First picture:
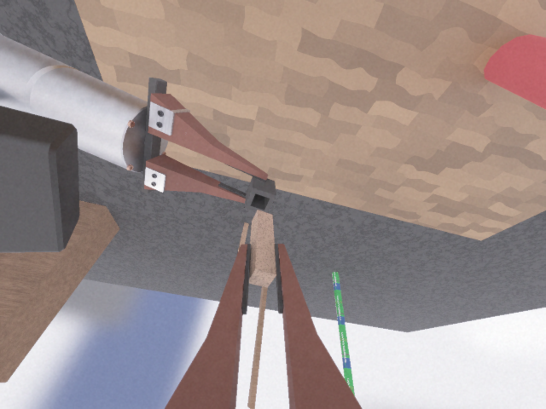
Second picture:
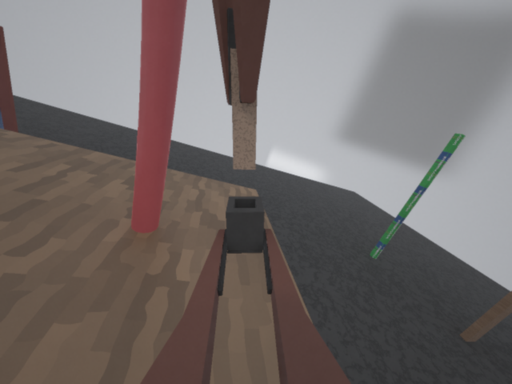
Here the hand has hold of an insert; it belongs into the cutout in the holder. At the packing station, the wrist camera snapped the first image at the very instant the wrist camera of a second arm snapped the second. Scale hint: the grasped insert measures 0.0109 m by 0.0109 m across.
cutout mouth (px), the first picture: (260, 202)
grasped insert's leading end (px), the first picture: (262, 218)
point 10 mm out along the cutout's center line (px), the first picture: (259, 209)
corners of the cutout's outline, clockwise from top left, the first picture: (255, 193), (270, 198), (264, 210), (250, 205)
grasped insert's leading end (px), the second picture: (244, 166)
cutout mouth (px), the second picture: (245, 203)
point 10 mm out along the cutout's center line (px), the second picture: (245, 186)
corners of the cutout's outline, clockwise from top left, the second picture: (234, 198), (255, 198), (256, 208), (233, 208)
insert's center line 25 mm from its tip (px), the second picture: (244, 114)
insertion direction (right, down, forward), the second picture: [-0.02, 0.93, 0.37]
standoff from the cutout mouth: 20.0 mm
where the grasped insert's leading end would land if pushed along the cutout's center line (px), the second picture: (244, 201)
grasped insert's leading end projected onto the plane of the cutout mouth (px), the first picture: (262, 202)
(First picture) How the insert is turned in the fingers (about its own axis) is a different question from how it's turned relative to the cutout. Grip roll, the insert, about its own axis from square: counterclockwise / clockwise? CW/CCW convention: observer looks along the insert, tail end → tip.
clockwise
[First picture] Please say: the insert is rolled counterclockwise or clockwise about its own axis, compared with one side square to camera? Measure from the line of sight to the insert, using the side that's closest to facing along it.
clockwise
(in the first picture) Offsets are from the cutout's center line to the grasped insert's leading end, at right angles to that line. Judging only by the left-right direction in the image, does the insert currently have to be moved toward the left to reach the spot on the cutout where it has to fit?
Yes
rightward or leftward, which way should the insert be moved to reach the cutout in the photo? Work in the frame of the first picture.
leftward
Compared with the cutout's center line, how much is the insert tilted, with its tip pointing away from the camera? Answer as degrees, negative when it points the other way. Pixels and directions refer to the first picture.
0
